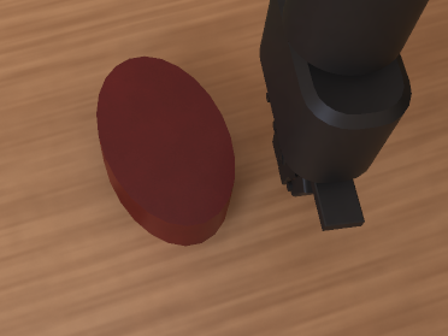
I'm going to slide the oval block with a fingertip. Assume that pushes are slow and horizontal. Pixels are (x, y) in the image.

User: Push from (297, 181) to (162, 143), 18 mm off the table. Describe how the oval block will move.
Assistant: It slides along with almost no turn.
